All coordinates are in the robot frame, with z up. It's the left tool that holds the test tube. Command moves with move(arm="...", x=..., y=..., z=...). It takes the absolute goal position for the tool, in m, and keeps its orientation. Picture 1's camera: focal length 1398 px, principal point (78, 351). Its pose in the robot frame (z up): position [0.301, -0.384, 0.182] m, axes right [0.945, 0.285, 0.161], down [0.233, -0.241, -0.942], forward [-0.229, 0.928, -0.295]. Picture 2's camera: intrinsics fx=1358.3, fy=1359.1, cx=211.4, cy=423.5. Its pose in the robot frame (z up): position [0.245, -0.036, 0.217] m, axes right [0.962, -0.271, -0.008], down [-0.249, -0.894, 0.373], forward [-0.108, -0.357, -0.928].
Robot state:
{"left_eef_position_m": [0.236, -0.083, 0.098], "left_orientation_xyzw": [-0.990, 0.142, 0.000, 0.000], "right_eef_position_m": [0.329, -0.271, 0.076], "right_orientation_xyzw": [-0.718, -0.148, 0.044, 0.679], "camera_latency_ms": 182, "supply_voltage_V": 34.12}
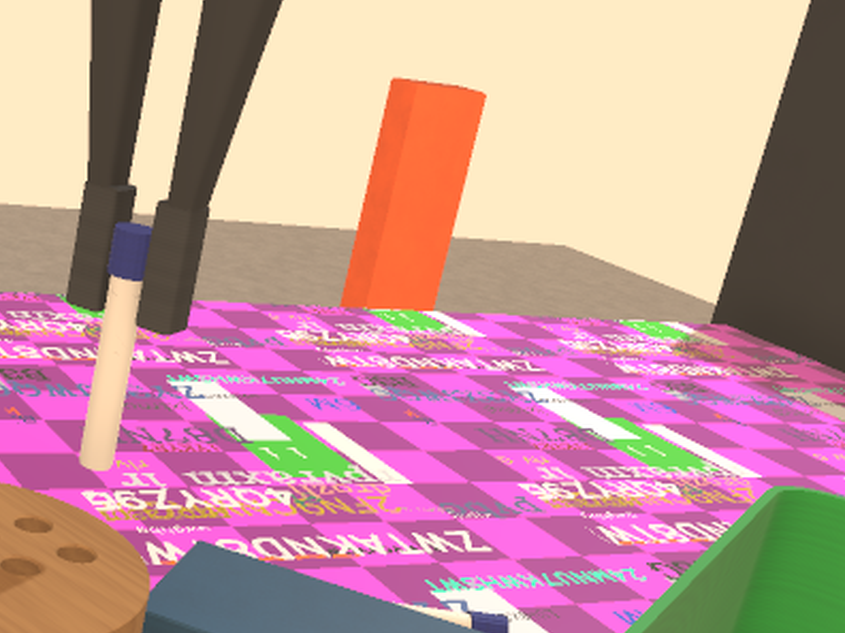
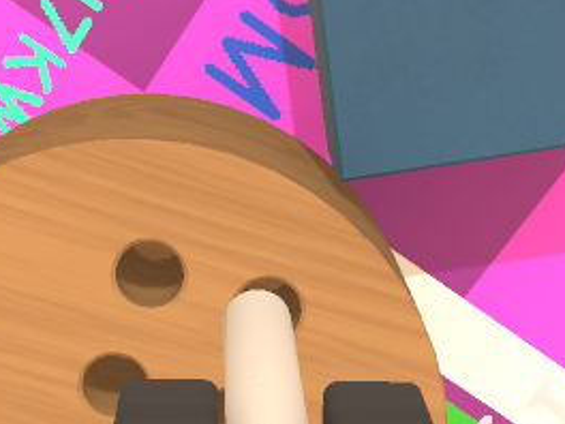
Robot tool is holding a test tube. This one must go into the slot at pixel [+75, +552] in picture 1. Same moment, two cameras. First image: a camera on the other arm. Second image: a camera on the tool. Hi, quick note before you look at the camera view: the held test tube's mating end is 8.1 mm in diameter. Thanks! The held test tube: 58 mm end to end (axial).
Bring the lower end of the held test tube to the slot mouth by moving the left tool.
move(arm="left", x=0.236, y=-0.089, z=0.077)
